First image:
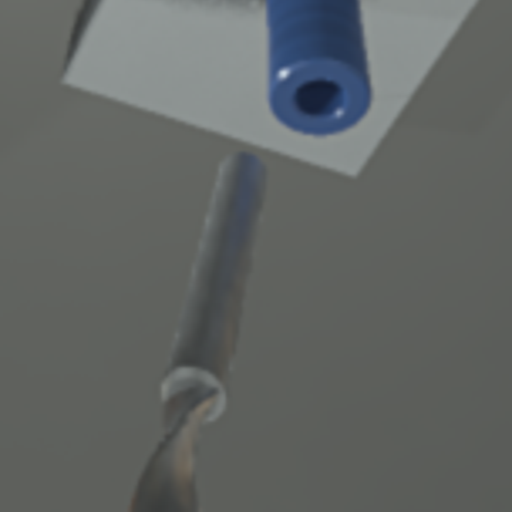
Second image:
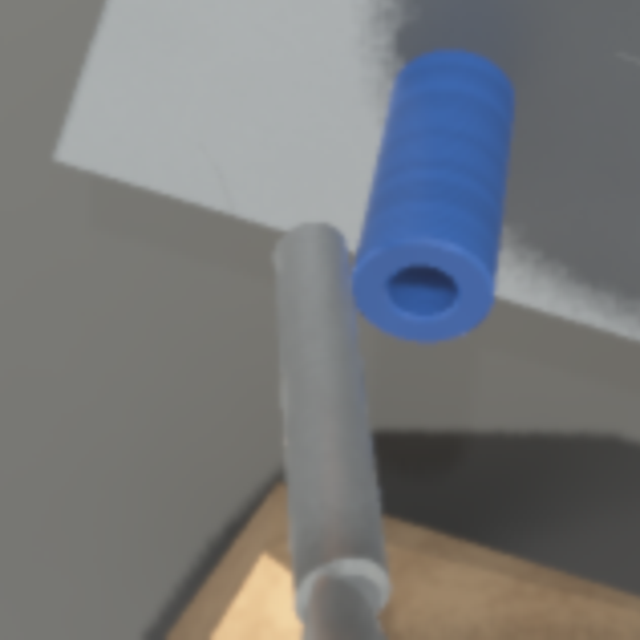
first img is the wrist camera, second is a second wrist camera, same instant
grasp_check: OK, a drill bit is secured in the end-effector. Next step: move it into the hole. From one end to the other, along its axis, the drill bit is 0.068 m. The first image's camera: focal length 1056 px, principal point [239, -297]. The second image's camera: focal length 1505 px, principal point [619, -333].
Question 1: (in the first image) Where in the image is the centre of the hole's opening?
[320, 100]

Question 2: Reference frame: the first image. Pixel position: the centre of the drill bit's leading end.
[244, 171]

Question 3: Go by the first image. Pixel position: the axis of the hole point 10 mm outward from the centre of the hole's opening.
[326, 177]

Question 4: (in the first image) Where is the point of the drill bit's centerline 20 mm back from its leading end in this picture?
[214, 304]

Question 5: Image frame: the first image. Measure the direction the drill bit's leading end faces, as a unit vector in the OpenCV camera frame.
[0.14, -0.18, 0.97]

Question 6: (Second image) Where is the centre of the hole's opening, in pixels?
[421, 294]

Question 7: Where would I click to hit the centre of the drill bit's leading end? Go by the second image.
[310, 247]

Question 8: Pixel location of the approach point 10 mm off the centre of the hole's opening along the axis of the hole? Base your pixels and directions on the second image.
[404, 405]

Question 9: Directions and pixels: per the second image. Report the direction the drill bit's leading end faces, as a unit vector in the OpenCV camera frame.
[-0.25, -0.29, 0.92]

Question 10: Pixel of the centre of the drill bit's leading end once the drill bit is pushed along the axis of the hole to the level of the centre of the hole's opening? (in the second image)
[318, 216]

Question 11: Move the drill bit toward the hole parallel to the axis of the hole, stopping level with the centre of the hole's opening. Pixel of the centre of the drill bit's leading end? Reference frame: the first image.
[244, 148]

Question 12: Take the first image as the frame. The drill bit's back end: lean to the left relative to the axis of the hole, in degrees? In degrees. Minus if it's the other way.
7

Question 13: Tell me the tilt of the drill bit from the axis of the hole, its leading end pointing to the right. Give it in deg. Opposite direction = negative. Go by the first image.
7

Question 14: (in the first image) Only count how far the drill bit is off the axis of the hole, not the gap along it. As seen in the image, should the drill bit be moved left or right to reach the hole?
Right

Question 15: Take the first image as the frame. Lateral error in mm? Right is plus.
-9 mm

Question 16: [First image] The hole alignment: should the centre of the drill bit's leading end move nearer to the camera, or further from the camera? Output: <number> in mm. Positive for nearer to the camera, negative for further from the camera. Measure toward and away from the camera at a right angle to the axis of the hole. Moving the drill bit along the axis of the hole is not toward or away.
7

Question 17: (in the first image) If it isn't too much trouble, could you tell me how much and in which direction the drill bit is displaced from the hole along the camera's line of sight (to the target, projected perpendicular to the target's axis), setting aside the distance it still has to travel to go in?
7 mm away from the camera

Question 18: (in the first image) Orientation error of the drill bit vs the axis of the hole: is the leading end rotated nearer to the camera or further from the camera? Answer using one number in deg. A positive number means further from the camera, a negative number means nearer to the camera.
16

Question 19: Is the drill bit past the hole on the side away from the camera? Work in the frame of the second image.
No

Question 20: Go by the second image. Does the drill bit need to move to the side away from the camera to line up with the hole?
Yes
